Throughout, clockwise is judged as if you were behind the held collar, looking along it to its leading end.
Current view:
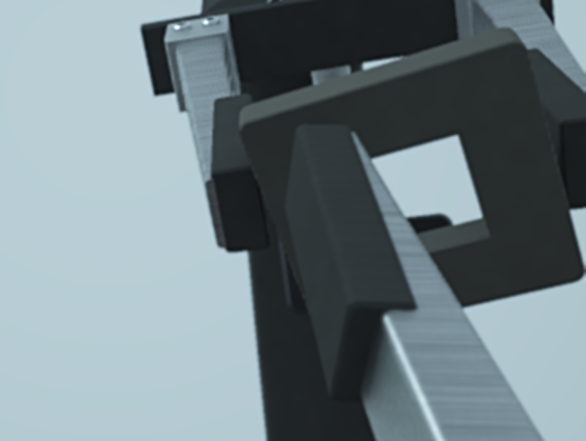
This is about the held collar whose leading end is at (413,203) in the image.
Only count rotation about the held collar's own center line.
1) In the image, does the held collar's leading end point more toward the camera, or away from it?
Toward

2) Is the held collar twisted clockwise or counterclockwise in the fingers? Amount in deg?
10° clockwise

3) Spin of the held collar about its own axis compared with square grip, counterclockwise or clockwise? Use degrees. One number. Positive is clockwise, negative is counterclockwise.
10
